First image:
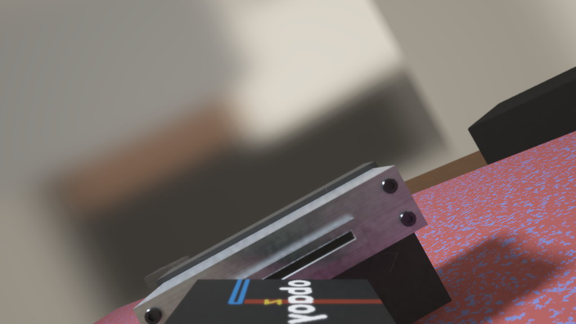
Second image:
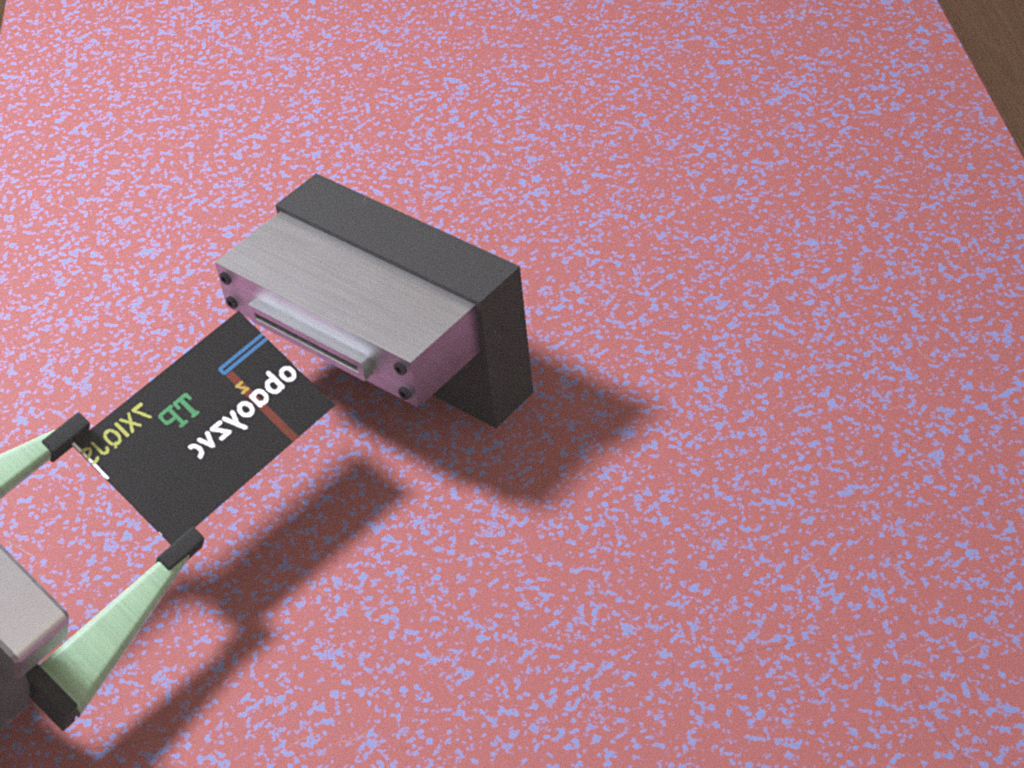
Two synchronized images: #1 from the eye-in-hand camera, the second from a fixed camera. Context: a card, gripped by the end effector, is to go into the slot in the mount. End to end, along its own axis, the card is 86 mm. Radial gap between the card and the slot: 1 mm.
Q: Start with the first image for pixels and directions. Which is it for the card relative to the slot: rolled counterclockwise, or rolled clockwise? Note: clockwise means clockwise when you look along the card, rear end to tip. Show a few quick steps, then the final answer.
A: Across its tip, its midline runs from (202, 280) to (362, 280)
Matched to the slot, that would run from (211, 318) to (352, 242)
So it's rolled about 29° clockwise
Answer: Clockwise

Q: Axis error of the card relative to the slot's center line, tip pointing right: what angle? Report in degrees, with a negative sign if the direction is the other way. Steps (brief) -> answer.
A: Tip at (282, 280)
30 mm back along its center line: (280, 313)
If it were straight, that would be at (282, 307)
The difference has a component of 1.7 px left
At about 4.0 px/mm, that's 1.7 / 4.0 = 0.4 mm
Its rear end leans asin(0.4 / 30) = 1° that way, so its tip points right
Answer: +1

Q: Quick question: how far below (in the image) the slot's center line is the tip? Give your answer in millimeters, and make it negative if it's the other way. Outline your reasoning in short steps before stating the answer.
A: Tip at (282, 280), slot at (282, 274)
Gap along the axis ≈ 10.8 mm
Pushed straight in, it lands at (282, 273)
Its miss has a component of 0.7 px toward the top of the picture
Scale that way ≈ 2.94 px/mm
Offset = 0.7 / 2.94 = 0.2 mm
Answer: -0.2

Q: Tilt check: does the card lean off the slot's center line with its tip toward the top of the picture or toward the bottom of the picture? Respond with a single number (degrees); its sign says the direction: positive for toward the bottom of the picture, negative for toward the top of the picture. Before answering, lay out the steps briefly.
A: Tip at (282, 280)
30 mm back along its center line: (280, 313)
If it were straight, that would be at (282, 307)
The difference has a component of 6.1 px toward the bottom of the picture
At about 4.06 px/mm, that's 6.1 / 4.06 = 1.5 mm
Its rear end leans asin(1.5 / 30) = 3° that way, so its tip points toward the top of the picture
Answer: -3
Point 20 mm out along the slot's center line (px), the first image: (282, 288)
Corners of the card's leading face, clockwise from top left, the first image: (202, 279), (362, 279), (362, 281), (202, 281)
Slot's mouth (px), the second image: (305, 342)
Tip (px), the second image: (286, 357)
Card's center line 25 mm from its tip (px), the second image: (240, 396)
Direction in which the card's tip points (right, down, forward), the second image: [0.64, -0.60, 0.48]
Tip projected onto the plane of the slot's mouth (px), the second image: (305, 342)

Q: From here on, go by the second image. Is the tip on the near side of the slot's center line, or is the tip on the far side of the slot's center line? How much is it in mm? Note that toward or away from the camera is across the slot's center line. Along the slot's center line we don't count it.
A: 0.2 mm to the near side
